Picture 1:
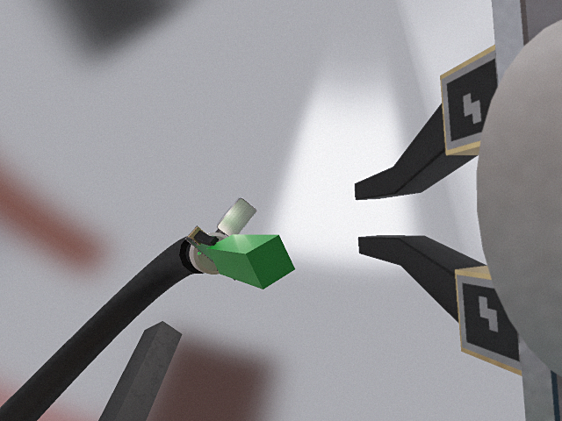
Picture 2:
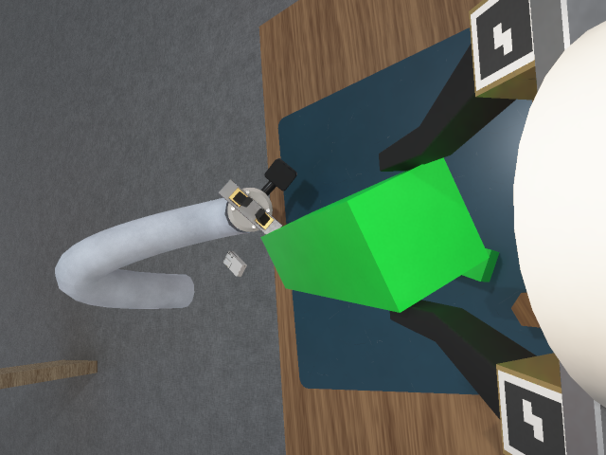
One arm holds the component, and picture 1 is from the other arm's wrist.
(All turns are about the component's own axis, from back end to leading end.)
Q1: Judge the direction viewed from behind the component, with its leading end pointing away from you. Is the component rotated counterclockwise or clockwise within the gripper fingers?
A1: Counterclockwise

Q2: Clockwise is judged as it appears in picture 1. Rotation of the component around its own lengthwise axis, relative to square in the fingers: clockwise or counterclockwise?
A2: Clockwise

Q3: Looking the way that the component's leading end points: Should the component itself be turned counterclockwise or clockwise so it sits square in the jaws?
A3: Clockwise

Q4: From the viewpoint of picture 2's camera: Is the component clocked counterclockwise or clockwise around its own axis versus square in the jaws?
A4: Counterclockwise
